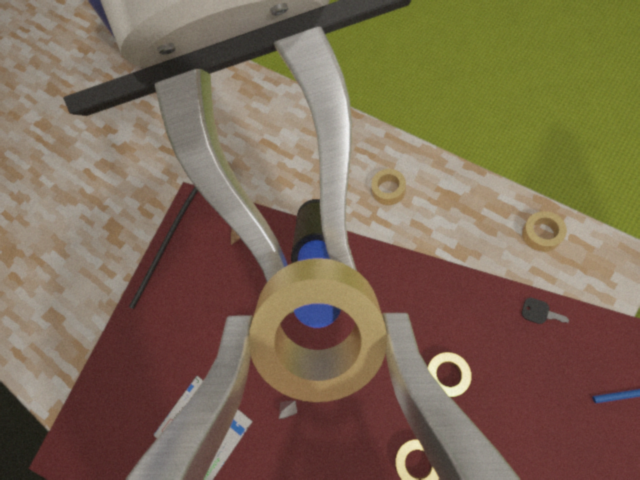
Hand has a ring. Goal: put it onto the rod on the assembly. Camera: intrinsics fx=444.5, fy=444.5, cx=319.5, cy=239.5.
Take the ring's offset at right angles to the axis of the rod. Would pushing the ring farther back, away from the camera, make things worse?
Yes
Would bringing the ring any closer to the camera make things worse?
No
